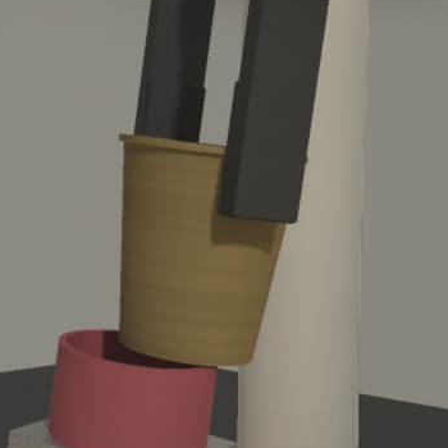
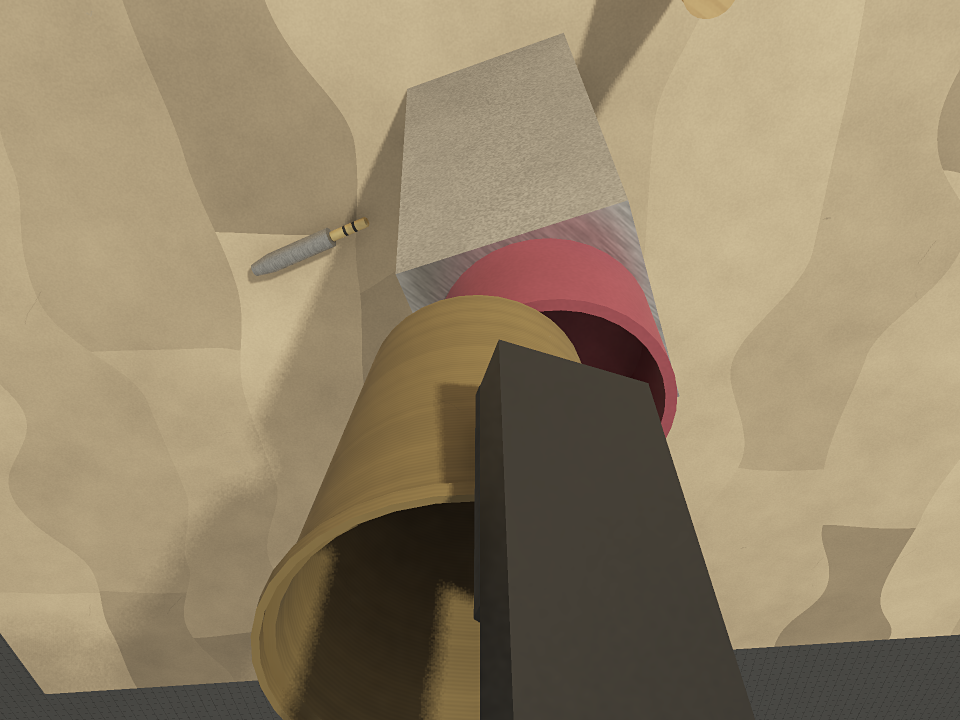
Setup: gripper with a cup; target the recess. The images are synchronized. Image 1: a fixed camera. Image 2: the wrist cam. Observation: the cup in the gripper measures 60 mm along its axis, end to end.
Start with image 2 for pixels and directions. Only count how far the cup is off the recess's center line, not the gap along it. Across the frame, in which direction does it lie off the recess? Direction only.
left

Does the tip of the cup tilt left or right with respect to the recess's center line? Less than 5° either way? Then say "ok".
ok

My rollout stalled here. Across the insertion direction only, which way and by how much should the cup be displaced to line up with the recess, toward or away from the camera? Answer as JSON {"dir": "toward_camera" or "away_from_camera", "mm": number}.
{"dir": "away_from_camera", "mm": 5.8}

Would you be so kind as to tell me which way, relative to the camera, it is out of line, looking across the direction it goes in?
Toward the camera
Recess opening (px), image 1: [138, 348]
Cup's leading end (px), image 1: [185, 348]
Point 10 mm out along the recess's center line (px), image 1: [142, 315]
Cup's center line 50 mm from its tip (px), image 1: [207, 180]
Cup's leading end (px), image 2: [477, 390]
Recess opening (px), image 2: [553, 408]
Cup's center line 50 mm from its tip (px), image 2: [476, 598]
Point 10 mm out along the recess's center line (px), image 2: [557, 440]
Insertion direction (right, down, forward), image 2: [0.00, -0.52, 0.85]
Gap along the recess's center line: 0.8 mm
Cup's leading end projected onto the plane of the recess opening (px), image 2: [477, 387]
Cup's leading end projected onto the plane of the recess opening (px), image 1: [184, 350]

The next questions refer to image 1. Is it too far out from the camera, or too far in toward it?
Too far out from the camera, 6.9 mm.

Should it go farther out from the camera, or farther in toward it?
Farther in toward the camera, 6.9 mm.
